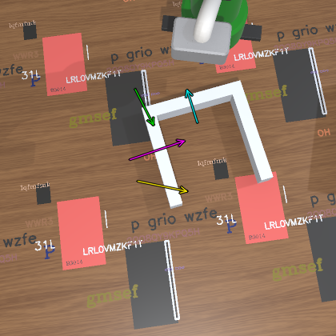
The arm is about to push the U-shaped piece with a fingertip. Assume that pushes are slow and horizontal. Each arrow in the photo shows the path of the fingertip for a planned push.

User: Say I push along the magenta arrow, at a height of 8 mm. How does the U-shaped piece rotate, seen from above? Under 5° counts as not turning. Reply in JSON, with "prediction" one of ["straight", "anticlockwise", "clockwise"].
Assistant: {"prediction": "straight"}
